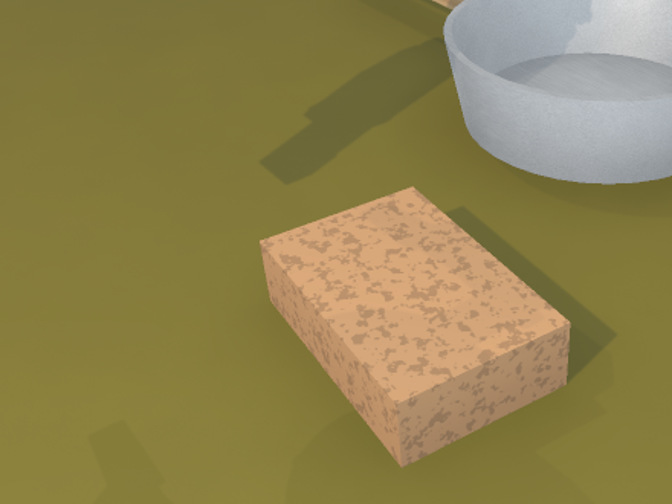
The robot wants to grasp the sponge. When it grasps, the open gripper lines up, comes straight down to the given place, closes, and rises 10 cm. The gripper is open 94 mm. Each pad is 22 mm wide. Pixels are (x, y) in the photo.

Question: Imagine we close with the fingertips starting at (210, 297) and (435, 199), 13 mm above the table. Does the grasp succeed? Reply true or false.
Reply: true
